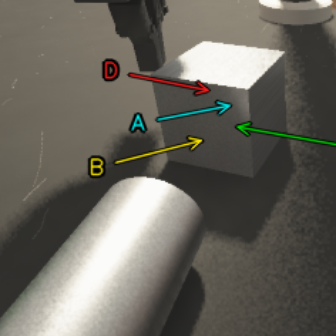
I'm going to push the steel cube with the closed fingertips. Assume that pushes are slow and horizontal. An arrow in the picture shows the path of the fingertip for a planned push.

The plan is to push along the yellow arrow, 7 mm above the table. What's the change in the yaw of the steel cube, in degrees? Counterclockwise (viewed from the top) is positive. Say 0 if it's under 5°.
0
